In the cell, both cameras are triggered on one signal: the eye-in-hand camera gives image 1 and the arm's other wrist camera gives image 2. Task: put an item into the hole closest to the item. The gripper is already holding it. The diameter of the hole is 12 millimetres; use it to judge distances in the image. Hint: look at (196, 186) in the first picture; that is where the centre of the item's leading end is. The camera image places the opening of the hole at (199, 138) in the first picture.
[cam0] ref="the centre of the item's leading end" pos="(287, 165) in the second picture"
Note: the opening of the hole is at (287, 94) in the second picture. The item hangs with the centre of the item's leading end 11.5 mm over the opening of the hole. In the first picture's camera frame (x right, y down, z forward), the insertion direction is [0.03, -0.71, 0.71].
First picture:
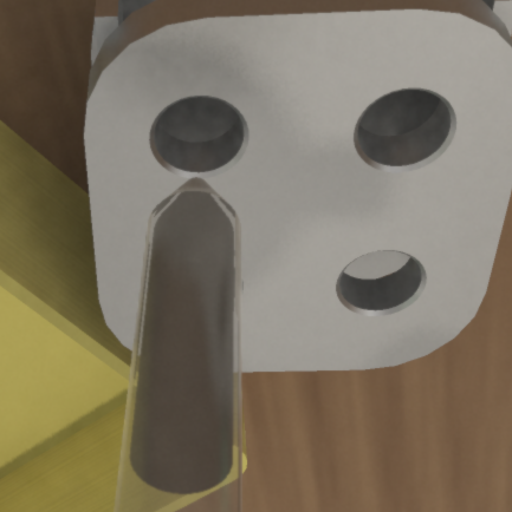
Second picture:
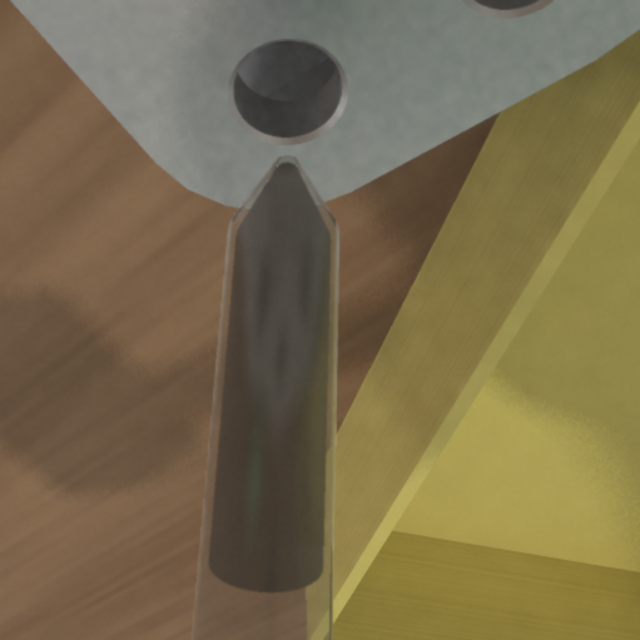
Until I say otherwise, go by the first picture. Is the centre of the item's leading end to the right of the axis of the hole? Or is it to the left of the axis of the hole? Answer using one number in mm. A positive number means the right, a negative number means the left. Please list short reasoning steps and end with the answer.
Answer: Leading end at (196, 186), hole at (199, 138)
Gap along the axis ≈ 11.5 mm
Pushed straight in, it lands at (194, 134)
Its miss has a component of 4.7 px to the left
Scale that way ≈ 7.59 px/mm
Offset = 4.7 / 7.59 = 0.6 mm
=> -0.6
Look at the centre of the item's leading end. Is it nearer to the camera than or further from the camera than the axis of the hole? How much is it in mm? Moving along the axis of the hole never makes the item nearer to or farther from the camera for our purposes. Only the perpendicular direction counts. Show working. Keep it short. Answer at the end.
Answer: The first picture: leading end at (196, 186), hole at (199, 138)
The second picture: leading end at (287, 165), hole at (287, 94)
Let g be the gap along the axis, d the offset away from the first picture's camera, and s the offset to the right in the first picture
s ≈ -0.6 mm
In the first picture it looks 5.9 mm out along the axis: 0.56 g + 0.83 d = 5.9
In the second picture it looks 7.0 mm out along the axis: 0.55 g - 0.46 d - 0.7 s = 7.0
Solving: g = 11.4 mm, d = -0.6 mm
=> 0.6 mm nearer
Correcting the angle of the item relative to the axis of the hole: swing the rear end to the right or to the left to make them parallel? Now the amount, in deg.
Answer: 3 deg right
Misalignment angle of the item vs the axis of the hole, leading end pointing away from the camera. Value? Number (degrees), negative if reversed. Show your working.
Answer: If it were straight, the item would be seen about 37° from end-on
It's seen about 31° from end-on
Its rear end leans 37 - 31 = 6° nearer to the camera, so its leading end points further from the camera
=> 6
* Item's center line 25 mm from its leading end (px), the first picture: (189, 309)
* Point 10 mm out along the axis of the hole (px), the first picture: (201, 183)
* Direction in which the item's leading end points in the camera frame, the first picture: [0.09, -0.64, 0.77]
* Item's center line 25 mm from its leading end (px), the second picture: (277, 353)
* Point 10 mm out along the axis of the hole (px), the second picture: (289, 149)
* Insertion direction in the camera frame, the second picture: [0.03, -0.79, 0.62]
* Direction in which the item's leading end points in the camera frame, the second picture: [0.07, -0.84, 0.53]
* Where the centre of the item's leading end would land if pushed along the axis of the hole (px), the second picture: (285, 101)
